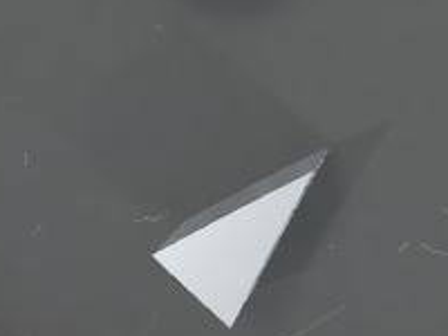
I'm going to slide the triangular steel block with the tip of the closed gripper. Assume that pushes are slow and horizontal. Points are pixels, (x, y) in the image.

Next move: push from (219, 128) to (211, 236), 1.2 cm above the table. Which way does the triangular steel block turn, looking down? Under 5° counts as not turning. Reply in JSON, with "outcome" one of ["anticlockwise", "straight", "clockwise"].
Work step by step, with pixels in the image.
In the image, it goes mostly down.
The center of mass is at (241, 236).
The push's line passes left of the center of mass.
Pushing down, left of the center of mass, turns it counterclockwise.
Answer: {"outcome": "anticlockwise"}
